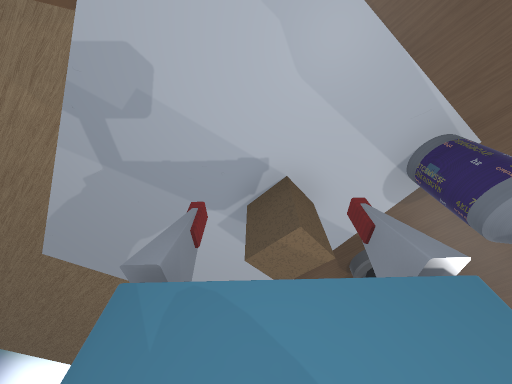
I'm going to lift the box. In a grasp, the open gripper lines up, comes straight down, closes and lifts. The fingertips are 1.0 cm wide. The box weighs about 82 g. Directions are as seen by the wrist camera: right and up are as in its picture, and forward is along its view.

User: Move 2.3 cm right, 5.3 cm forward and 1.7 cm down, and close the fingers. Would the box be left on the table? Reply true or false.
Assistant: true
